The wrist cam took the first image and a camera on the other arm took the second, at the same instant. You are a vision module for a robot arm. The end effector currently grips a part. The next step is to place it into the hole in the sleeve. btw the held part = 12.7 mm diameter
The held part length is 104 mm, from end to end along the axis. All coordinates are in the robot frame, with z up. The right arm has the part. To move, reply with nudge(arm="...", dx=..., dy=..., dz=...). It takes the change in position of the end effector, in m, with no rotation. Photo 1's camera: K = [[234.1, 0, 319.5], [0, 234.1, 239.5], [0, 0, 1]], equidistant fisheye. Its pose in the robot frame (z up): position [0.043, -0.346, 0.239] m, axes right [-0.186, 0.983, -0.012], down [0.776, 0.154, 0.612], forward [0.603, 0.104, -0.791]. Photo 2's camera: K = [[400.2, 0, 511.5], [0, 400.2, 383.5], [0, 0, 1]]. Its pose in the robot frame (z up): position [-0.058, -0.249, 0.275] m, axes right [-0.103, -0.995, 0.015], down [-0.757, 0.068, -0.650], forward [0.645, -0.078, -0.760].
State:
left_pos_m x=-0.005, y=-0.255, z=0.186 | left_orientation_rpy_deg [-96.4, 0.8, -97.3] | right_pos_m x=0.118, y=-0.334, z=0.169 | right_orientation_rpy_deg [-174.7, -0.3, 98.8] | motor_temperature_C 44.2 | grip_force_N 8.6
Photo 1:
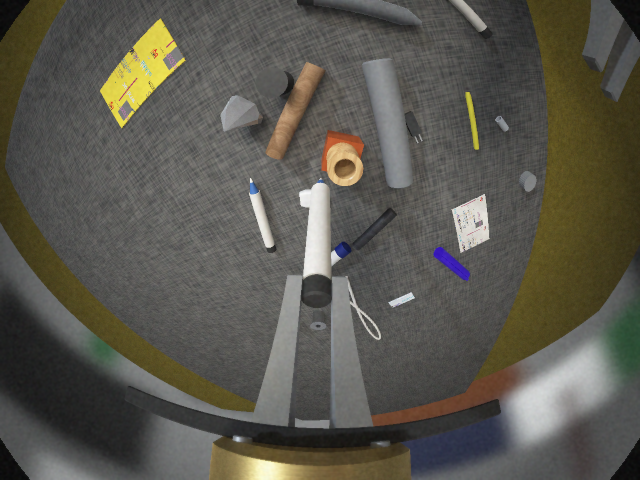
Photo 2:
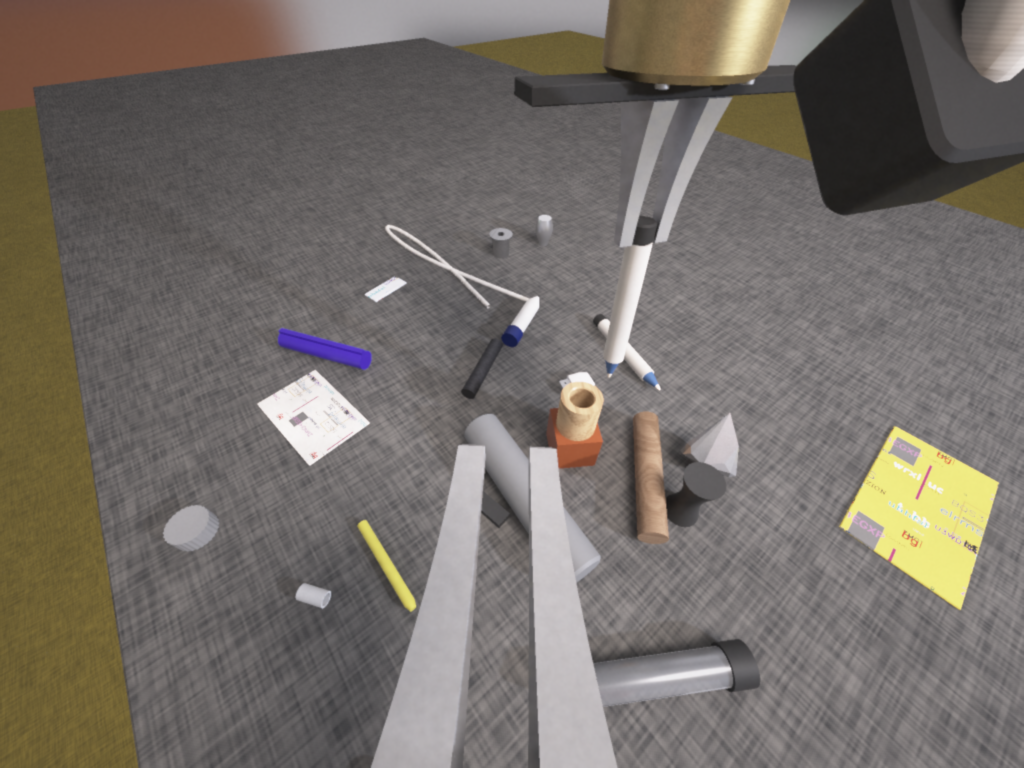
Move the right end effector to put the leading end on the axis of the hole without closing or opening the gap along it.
nudge(arm="right", dx=-0.007, dy=0.018, dz=0.000)
